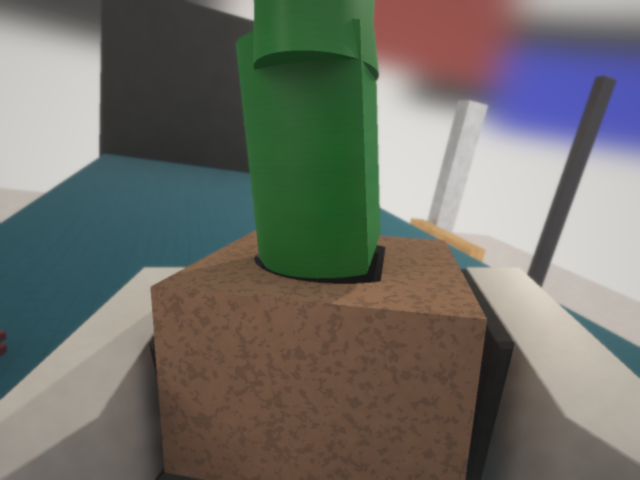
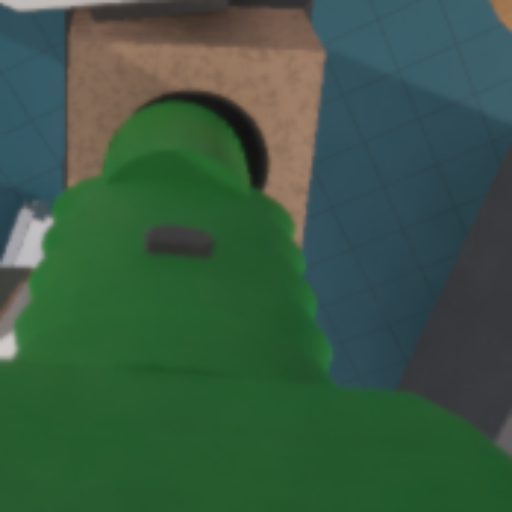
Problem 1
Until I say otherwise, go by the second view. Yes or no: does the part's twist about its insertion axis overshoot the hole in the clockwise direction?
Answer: Yes
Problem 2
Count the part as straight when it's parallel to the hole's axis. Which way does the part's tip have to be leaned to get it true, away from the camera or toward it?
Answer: Toward
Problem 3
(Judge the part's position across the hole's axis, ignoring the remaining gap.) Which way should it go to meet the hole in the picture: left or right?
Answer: Right
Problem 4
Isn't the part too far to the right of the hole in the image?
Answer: No
